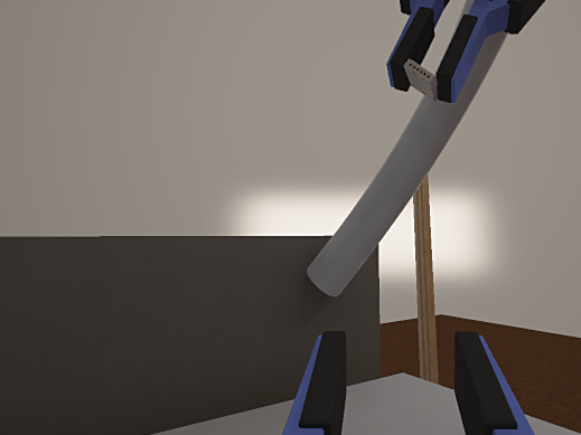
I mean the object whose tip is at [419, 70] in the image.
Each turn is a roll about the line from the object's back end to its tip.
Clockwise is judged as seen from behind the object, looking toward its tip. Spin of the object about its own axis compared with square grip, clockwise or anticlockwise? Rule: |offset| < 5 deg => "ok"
anticlockwise

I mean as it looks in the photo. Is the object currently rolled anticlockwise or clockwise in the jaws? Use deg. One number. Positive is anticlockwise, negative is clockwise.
-19

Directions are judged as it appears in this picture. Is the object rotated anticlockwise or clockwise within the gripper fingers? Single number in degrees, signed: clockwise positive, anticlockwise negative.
+19

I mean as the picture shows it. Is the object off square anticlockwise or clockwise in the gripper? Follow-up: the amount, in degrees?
19 deg clockwise
